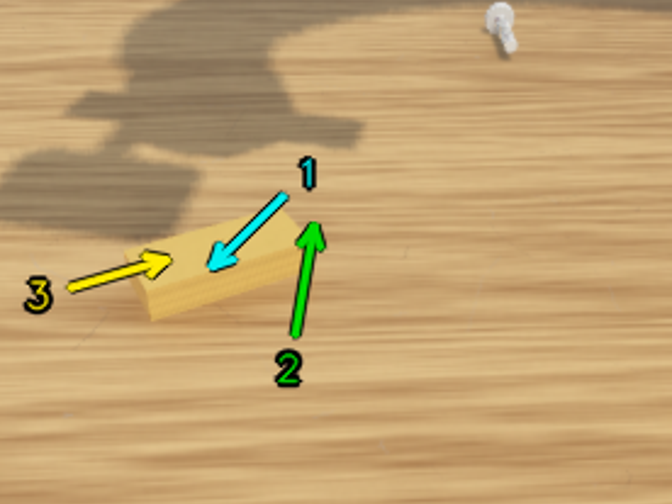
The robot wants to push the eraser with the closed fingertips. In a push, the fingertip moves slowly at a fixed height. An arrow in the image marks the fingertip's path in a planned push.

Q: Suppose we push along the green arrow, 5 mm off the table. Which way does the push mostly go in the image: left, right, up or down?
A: up

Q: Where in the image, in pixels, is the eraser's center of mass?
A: (219, 260)

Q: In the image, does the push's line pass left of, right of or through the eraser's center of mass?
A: Right of it

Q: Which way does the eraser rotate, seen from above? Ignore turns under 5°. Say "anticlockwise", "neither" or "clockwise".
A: anticlockwise
